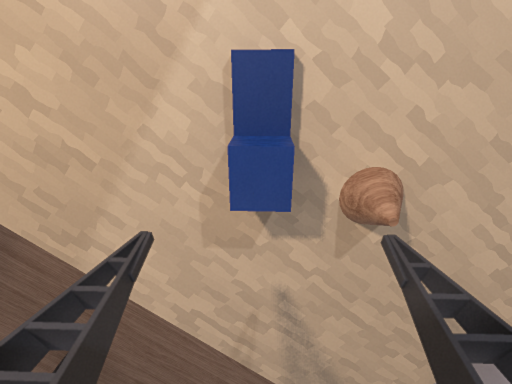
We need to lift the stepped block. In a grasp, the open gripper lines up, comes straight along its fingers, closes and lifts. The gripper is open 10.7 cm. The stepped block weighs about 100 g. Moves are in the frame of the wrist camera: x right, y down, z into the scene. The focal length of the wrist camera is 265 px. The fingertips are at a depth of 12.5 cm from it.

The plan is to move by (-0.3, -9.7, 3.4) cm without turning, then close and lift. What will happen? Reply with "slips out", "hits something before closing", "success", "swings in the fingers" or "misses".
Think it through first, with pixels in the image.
Open fingertips: (169, 65) and (348, 63)
Their height above the table: 3.4 cm
Way in: clear.
Between the pads: nothing. They close 2.2 cm short of it.
Answer: misses

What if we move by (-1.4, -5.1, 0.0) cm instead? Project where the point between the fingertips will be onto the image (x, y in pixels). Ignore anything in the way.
(236, 128)

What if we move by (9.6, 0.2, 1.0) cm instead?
(454, 237)

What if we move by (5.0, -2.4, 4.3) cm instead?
(342, 186)

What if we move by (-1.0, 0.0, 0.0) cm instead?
(243, 236)
